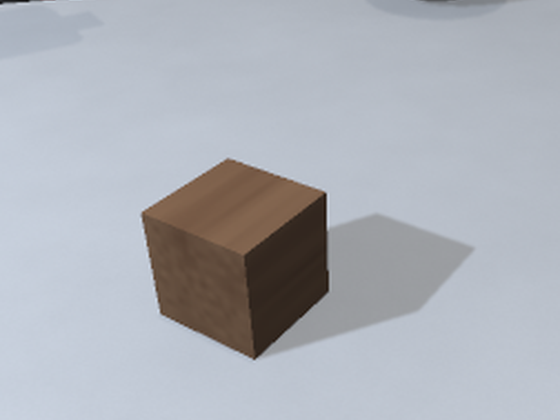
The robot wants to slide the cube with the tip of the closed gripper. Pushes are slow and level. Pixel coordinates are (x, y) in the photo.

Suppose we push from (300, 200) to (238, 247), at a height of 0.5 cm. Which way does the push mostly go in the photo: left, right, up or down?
left

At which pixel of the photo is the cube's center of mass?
(240, 254)

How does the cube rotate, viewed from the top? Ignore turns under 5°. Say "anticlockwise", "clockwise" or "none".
anticlockwise
